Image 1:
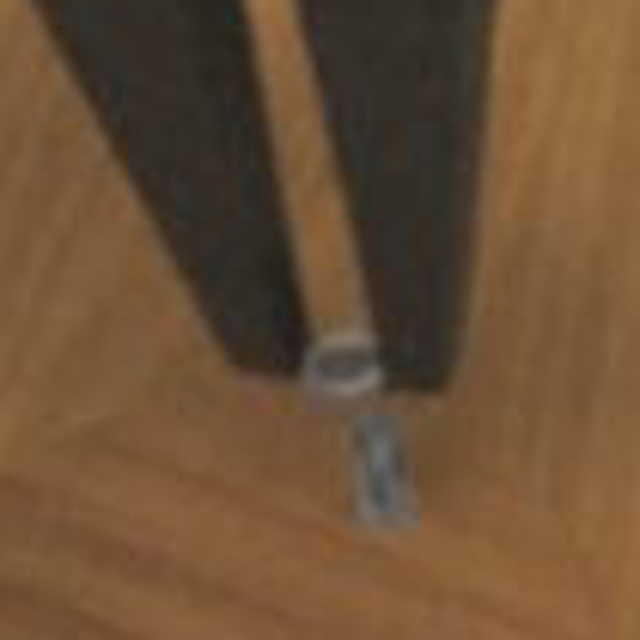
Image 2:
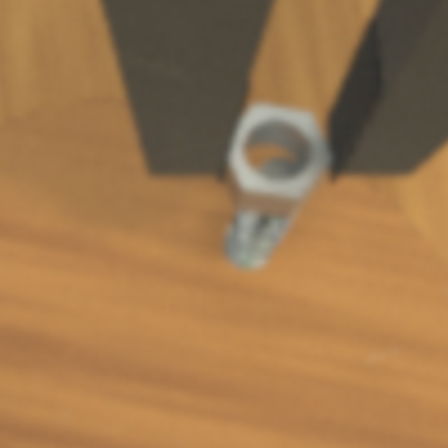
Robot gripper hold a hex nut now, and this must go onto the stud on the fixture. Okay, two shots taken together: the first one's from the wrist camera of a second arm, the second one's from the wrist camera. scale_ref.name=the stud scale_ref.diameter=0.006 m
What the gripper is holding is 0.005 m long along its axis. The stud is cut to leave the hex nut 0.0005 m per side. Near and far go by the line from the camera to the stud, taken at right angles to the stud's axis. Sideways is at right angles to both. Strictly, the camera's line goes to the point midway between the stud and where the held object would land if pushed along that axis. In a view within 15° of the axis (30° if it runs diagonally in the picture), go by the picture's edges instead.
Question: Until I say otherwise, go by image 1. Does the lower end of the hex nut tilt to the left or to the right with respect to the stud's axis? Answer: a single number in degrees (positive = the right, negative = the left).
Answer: 1

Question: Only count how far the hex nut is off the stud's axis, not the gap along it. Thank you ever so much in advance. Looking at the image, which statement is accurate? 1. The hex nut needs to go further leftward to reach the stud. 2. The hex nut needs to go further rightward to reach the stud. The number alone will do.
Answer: 2

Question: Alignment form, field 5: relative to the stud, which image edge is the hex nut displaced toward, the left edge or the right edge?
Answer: Left edge

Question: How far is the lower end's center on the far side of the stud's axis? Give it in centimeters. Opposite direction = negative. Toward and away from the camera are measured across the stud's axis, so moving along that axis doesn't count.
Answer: 0.1

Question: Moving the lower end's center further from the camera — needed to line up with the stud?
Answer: No

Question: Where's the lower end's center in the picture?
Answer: (353, 397)

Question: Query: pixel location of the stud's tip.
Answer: (369, 407)

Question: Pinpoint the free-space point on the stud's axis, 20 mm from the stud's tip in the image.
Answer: (346, 276)

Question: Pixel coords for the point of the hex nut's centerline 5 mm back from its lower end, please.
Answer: (346, 364)

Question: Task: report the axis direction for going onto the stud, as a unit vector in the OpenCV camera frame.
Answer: [0.07, 0.74, 0.67]

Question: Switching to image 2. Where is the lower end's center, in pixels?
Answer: (268, 174)

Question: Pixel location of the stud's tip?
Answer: (283, 180)

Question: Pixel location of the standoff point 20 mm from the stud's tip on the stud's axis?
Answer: (338, 80)

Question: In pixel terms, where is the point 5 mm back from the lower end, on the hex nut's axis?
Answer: (277, 150)

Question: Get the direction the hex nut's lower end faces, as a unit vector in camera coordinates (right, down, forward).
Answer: [0.00, 0.31, 0.95]

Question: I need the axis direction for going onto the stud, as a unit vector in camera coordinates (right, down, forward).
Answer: [-0.05, 0.27, 0.96]

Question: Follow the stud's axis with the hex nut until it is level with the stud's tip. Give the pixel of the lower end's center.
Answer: (265, 179)

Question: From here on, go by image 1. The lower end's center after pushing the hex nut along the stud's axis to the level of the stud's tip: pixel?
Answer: (354, 404)
